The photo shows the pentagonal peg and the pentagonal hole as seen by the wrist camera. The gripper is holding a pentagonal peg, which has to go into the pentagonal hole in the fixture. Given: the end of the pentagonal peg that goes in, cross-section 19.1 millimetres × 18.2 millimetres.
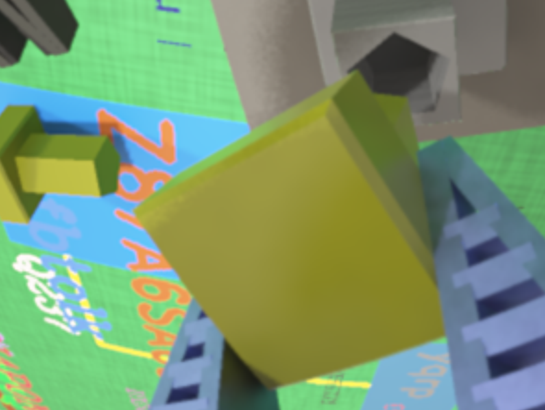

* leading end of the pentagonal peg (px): [369, 138]
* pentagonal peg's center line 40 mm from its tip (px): [299, 262]
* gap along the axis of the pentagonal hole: 14.4 mm
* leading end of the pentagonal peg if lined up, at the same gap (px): [404, 125]
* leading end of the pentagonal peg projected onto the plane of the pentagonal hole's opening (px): [369, 91]
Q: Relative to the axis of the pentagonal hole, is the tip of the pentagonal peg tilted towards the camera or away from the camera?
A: away
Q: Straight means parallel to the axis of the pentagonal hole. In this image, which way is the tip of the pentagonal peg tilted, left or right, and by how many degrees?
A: Right, 10.0 degrees
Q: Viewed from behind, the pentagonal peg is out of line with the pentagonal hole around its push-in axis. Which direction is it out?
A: Counterclockwise
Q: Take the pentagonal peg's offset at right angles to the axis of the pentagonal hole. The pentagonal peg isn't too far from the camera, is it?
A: Yes, it is.
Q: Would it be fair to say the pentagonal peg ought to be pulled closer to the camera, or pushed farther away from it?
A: pulled
